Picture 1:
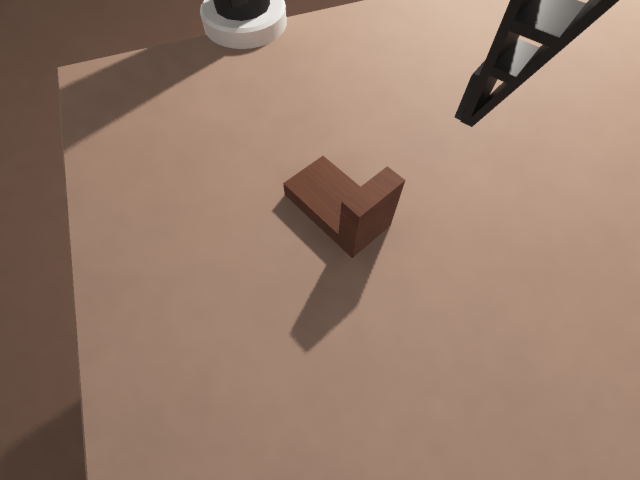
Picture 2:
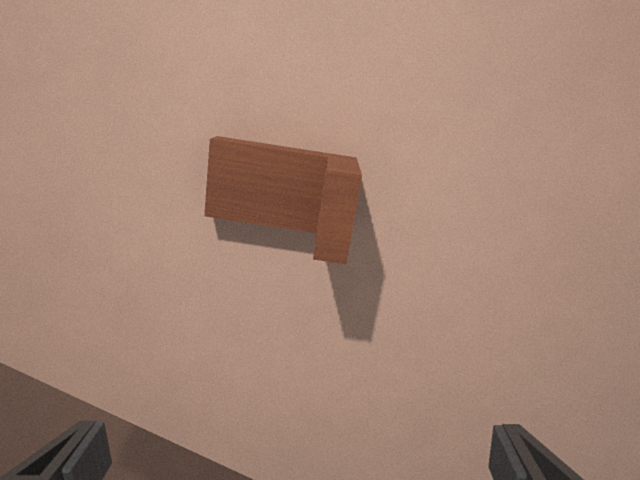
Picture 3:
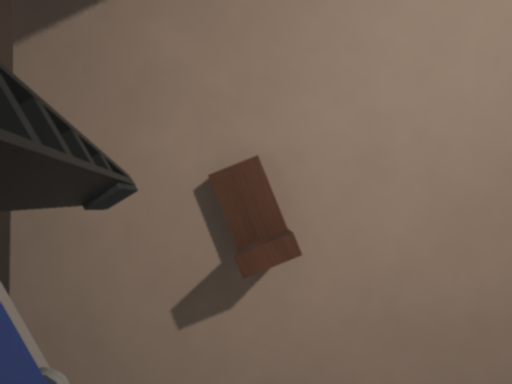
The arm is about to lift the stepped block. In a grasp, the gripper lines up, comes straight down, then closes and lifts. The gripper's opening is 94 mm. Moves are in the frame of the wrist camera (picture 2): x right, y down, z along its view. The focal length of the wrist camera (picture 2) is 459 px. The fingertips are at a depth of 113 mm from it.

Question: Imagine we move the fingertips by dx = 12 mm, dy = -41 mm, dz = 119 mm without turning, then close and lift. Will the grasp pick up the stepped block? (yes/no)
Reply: no

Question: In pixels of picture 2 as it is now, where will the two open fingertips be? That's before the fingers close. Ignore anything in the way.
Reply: (240, 258) and (426, 257)

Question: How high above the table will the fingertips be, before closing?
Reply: 33 mm
